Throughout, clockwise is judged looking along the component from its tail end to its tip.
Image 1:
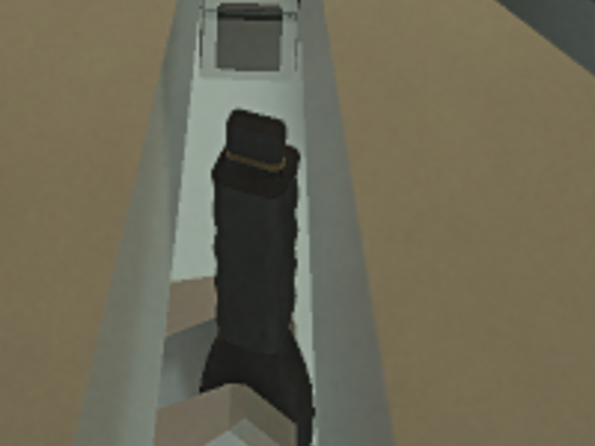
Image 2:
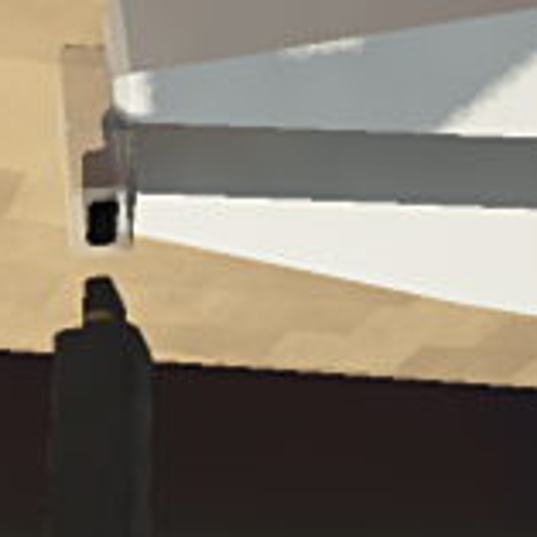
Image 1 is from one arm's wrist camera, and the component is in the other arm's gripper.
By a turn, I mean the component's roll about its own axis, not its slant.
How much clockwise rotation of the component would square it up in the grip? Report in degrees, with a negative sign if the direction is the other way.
+18
